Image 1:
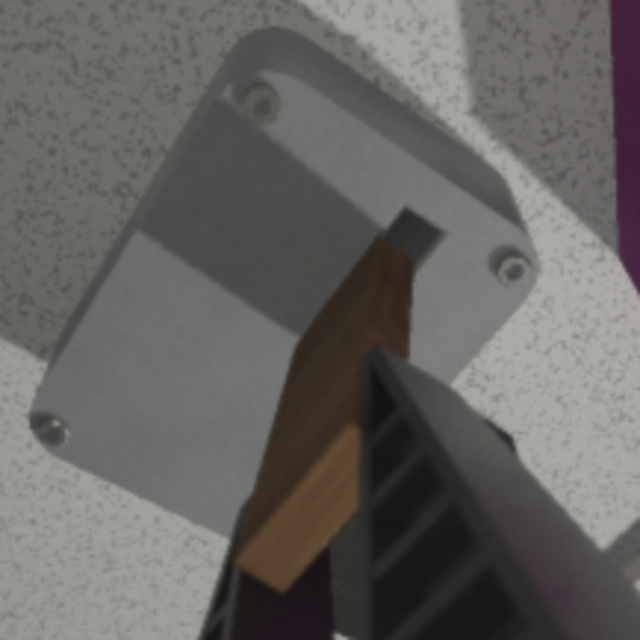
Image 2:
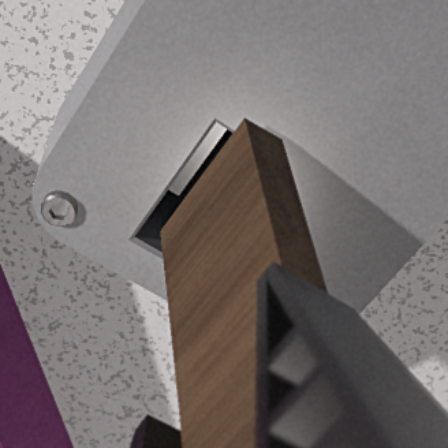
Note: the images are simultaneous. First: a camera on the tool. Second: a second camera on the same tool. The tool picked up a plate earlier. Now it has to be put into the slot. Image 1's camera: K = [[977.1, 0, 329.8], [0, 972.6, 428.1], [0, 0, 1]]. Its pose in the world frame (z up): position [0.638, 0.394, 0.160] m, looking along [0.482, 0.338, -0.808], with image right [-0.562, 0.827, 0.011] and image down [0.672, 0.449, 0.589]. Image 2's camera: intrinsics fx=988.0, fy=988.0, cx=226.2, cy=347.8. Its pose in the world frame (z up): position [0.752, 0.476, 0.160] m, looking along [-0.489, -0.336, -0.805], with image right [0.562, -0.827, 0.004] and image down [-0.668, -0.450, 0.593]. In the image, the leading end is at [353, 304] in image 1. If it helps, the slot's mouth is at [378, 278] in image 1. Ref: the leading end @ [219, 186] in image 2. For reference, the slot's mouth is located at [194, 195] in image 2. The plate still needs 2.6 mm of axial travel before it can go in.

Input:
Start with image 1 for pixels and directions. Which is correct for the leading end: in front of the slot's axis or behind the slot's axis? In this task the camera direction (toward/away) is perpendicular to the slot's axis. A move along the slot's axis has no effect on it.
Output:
Behind
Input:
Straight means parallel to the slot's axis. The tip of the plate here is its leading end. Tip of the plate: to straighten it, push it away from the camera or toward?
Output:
Toward
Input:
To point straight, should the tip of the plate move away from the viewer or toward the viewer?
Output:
toward
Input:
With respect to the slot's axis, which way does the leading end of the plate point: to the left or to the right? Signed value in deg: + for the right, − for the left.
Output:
5.5
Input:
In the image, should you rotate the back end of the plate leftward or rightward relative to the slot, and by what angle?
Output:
Rightward, 5.5°
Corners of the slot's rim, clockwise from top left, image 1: [403, 207], [443, 233], [354, 343], [316, 321]
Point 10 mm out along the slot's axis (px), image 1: [381, 310]
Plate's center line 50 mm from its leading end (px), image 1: [319, 482]
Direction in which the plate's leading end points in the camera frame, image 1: [0.09, -0.51, 0.86]
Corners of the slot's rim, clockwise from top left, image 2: [216, 124], [257, 150], [173, 261], [134, 238]
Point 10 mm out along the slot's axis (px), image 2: [192, 228]
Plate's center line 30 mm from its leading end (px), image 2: [244, 314]
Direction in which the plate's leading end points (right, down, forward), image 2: [-0.11, -0.66, 0.74]
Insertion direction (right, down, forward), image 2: [0.00, -0.59, 0.81]
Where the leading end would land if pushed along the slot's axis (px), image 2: [219, 178]
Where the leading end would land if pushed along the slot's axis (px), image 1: [352, 295]
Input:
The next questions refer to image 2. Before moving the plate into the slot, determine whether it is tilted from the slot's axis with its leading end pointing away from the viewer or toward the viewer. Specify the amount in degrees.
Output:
Toward, 5.4°
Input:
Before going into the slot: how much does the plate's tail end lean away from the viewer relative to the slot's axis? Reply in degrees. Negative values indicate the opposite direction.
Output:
5.4
